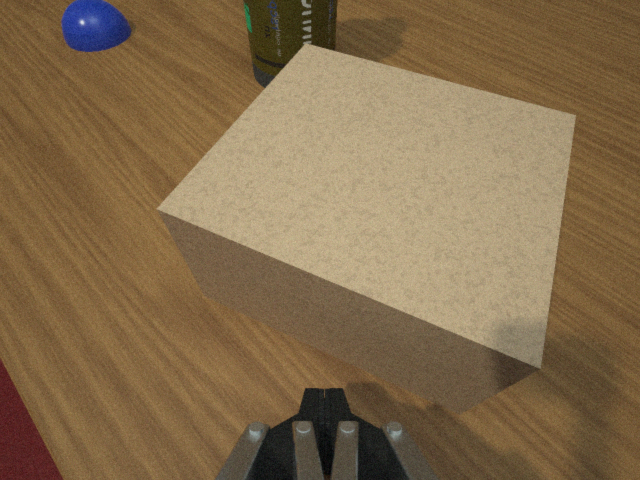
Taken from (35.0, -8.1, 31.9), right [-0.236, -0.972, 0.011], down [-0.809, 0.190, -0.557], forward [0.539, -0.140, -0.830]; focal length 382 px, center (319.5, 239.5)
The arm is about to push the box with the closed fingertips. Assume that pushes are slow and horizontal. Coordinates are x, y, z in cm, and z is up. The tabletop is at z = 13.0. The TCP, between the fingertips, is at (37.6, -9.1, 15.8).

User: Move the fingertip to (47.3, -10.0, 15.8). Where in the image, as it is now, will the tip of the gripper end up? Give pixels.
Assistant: (296, 214)

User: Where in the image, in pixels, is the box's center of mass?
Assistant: (375, 212)

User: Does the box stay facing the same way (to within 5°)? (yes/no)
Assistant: no

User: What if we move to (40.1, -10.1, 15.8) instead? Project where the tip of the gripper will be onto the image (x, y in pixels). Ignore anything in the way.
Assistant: (332, 345)

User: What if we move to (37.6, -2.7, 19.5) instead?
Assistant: (110, 443)
